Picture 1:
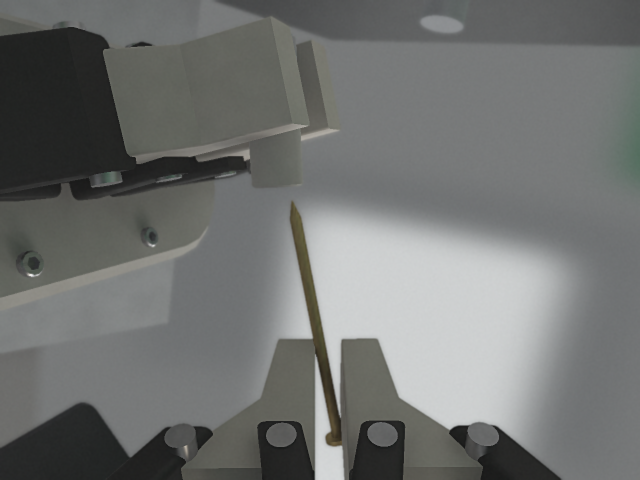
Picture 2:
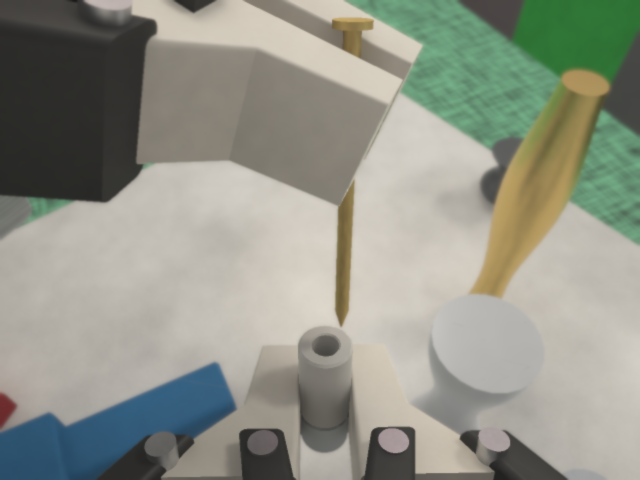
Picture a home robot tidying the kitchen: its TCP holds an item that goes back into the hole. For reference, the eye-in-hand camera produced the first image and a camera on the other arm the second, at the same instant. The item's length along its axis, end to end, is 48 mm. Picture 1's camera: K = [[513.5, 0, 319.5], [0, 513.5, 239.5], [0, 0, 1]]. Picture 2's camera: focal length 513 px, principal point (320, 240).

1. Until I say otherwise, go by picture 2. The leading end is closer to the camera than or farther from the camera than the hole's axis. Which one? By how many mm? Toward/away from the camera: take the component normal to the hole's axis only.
Farther, 1.7 mm
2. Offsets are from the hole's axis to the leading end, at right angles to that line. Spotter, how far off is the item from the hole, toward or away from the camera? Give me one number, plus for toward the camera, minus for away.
-1.7 mm
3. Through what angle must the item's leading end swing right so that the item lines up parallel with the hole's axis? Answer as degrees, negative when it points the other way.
0
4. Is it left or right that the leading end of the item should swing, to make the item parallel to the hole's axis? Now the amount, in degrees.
0°
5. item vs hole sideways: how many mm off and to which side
2.6 mm, right
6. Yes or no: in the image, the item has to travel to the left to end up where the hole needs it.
Yes
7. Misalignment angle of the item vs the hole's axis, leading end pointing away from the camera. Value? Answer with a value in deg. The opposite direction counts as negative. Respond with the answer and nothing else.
-8
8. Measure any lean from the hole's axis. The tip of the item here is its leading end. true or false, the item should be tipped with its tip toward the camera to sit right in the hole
false
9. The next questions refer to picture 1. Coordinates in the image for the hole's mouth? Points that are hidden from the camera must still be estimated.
(277, 186)
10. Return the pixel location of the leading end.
(291, 200)
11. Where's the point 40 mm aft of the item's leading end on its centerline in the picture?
(330, 400)
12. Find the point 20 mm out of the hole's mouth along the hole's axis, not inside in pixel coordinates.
(284, 292)
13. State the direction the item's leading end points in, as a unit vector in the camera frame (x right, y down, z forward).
[-0.19, -0.98, -0.10]
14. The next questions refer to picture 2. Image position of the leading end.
(341, 326)
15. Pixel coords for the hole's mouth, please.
(325, 344)
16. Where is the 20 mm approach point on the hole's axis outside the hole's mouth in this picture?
(326, 253)
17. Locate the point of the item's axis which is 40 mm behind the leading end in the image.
(350, 87)
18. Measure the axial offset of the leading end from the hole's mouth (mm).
2.7 mm
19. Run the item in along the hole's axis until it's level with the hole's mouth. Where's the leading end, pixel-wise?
(340, 337)
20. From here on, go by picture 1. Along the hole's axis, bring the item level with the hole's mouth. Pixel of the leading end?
(291, 185)
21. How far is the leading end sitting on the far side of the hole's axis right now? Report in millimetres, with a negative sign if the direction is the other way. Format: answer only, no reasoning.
1.8
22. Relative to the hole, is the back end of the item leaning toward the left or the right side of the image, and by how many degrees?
Toward the right side, 8 degrees
